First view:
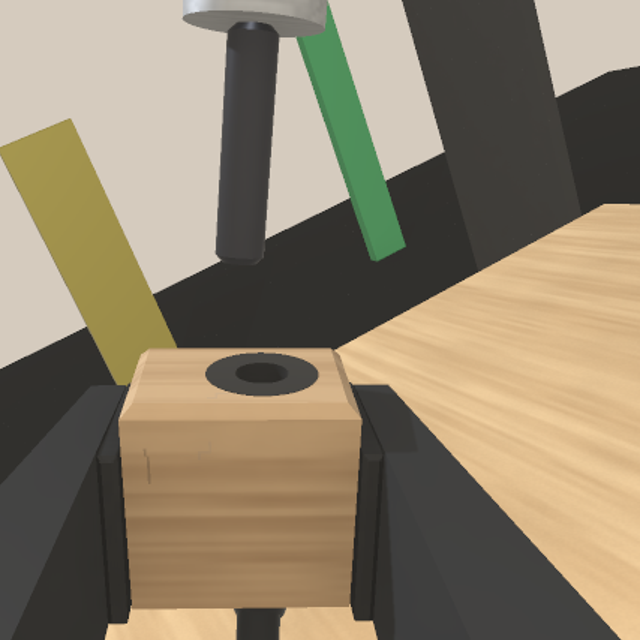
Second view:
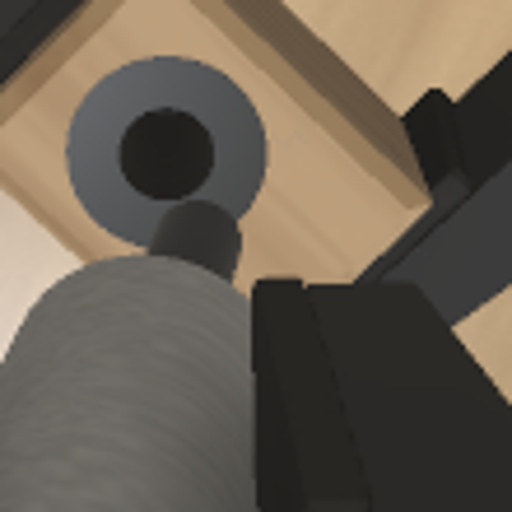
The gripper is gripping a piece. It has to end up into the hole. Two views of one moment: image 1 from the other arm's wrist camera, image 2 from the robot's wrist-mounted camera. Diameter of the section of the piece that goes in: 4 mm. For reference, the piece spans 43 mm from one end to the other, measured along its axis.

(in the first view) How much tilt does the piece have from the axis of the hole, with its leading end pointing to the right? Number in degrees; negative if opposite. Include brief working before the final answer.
Leading end at [239, 262]
10 mm back along its center line: [247, 135]
If it were straight, that would be at [238, 135]
The difference has a component of 8.3 px to the right
At about 12.81 px/mm, that's 8.3 / 12.81 = 0.6 mm
Its tail end leans asin(0.6 / 10) = 3° that way, so its leading end points to the left
Final answer: -3

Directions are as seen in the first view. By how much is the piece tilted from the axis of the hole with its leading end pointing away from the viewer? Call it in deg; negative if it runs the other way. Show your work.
If it were straight, the piece would be seen about 76° from end-on
It's seen about 82° from end-on
Its tail end leans 82 - 76 = 6° away from the viewer, so its leading end points toward the viewer
Final answer: -6

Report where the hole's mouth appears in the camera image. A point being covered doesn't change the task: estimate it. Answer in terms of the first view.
[261, 373]

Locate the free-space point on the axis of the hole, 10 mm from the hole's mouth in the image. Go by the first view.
[262, 261]

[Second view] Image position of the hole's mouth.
[166, 154]

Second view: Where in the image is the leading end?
[199, 237]

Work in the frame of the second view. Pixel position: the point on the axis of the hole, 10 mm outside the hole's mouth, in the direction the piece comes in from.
[166, 211]

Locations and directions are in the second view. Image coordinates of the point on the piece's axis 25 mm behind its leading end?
[120, 464]

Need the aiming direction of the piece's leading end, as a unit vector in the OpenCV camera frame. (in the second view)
[0.14, -0.30, 0.94]

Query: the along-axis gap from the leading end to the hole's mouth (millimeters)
9.9 mm

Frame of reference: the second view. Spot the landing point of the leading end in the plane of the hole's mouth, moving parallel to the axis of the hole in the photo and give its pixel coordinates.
[197, 179]

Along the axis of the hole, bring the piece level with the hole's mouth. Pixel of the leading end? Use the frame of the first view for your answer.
[239, 373]

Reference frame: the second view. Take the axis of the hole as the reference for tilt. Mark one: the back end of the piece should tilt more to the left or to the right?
right

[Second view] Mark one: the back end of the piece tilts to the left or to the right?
left

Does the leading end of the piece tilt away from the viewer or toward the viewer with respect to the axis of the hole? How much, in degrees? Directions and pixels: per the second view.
toward, 2 degrees
